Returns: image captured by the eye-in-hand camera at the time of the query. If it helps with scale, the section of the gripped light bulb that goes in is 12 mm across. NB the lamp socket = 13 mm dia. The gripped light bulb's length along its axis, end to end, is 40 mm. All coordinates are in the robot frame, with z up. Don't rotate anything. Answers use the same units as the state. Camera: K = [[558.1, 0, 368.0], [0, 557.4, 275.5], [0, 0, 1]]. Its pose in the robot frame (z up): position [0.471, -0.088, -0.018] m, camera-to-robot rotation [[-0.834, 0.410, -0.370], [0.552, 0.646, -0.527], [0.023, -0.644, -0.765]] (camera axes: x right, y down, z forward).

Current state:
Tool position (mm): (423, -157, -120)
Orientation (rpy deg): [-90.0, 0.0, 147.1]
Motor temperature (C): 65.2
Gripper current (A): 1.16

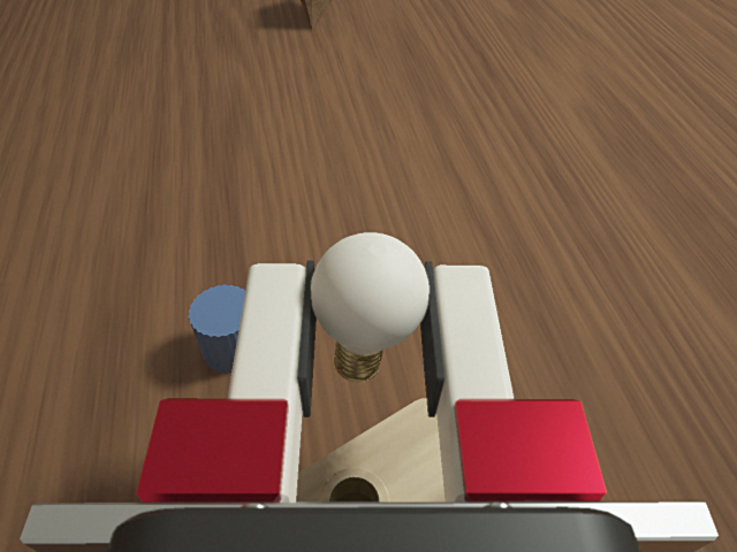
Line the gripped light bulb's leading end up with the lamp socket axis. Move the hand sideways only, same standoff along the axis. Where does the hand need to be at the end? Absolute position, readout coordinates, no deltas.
(437, -136, -120)

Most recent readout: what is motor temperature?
65.2 C

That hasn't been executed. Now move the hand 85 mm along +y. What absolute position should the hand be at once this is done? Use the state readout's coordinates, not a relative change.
(423, -72, -120)
